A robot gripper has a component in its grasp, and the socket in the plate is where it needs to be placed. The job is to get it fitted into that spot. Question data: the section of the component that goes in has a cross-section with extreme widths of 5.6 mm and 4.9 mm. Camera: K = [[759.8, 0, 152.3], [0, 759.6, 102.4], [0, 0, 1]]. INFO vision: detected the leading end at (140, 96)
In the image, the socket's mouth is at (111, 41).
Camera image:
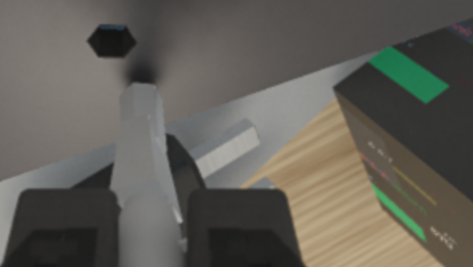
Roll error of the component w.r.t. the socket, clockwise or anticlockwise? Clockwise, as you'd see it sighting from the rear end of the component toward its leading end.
clockwise
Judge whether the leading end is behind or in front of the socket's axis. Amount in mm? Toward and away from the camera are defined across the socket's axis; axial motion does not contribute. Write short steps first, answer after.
Leading end at (140, 96), socket at (111, 41)
Gap along the axis ≈ 1.7 mm
Pushed straight in, it lands at (140, 87)
Its miss has a component of 45.6 px away from the viewer
Scale that way ≈ 5.82 px/mm
Offset = 45.6 / 5.82 = 7.8 mm
=> behind, 7.8 mm
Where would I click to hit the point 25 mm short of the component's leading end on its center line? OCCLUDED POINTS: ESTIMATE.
(150, 261)
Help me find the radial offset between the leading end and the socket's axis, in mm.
8.6 mm
